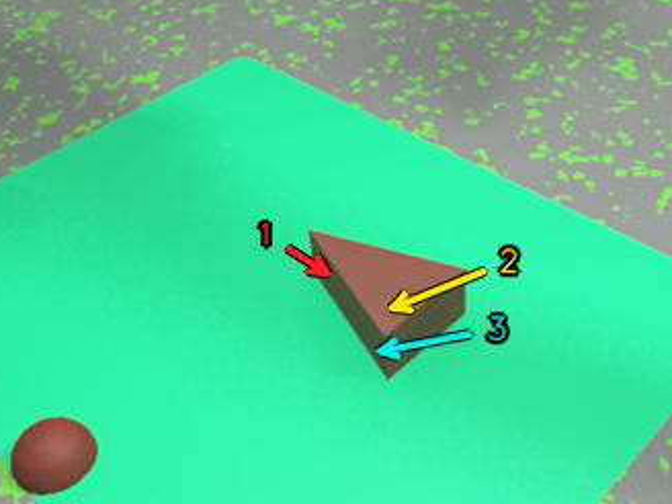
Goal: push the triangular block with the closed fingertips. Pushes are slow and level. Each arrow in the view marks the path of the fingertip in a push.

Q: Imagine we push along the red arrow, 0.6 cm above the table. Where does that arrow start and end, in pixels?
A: From [289, 249] to [327, 273]

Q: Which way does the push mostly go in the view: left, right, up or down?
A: right

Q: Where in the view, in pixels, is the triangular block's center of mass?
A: [386, 298]

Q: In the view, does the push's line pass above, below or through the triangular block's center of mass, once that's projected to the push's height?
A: Through it

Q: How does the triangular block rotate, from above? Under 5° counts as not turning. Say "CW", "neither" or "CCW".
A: neither
